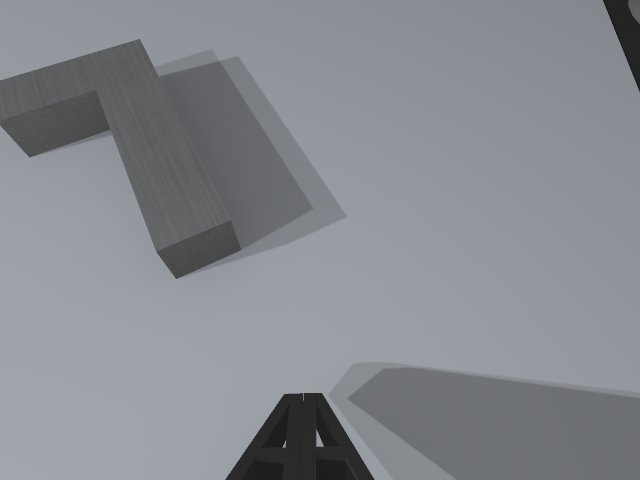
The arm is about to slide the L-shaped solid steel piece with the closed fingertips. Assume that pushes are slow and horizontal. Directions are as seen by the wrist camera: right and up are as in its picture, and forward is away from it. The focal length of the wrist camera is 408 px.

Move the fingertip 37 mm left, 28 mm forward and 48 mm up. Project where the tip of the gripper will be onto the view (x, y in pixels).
(187, 208)

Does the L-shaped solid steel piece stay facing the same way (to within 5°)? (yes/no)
yes

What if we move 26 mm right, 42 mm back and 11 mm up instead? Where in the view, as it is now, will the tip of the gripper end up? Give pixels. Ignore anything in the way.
(488, 454)
